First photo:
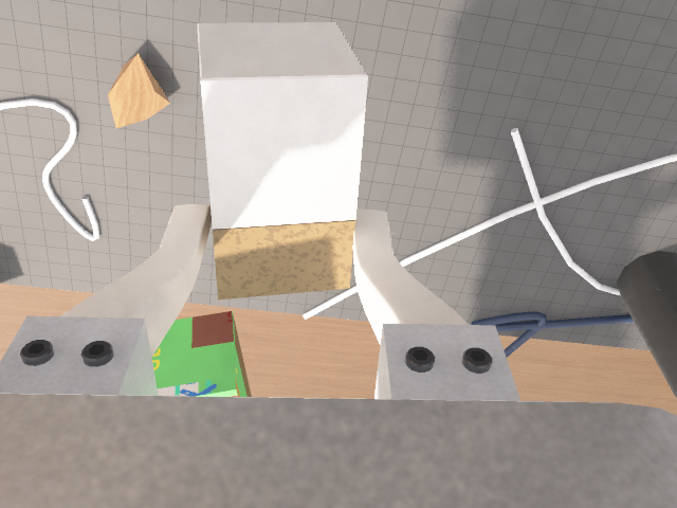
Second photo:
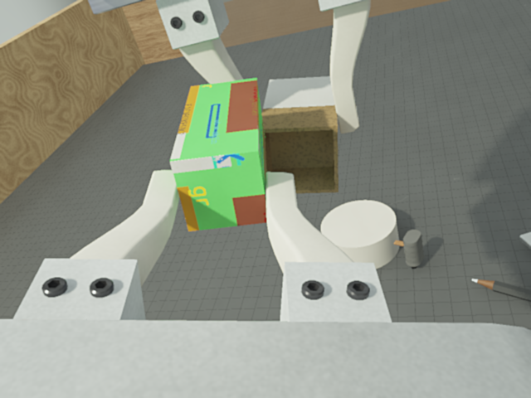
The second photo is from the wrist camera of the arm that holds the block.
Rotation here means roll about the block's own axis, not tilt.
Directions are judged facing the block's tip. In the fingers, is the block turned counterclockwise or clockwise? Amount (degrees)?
9 degrees clockwise
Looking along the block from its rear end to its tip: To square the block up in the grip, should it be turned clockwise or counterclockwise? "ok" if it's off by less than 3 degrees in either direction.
clockwise
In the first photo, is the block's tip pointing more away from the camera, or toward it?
toward
